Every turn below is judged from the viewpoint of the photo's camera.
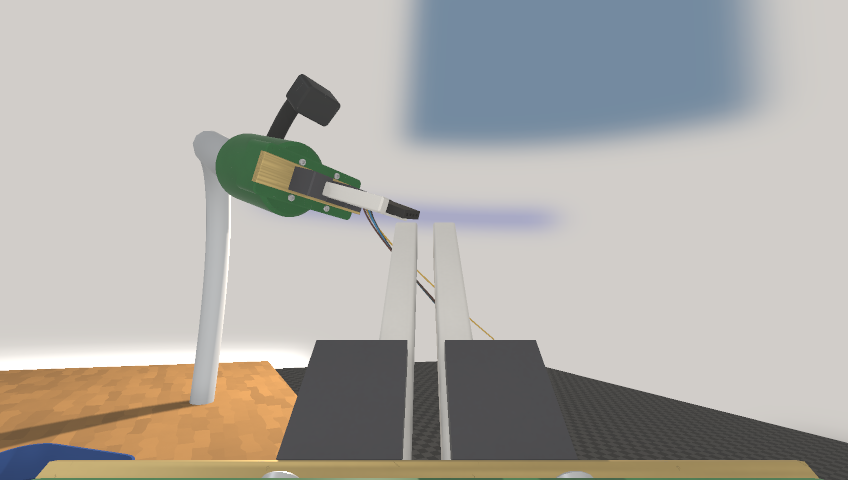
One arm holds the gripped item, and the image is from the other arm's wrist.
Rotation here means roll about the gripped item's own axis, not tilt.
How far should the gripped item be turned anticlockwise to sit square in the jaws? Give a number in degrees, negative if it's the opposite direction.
-10
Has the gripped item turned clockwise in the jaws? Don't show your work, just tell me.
No
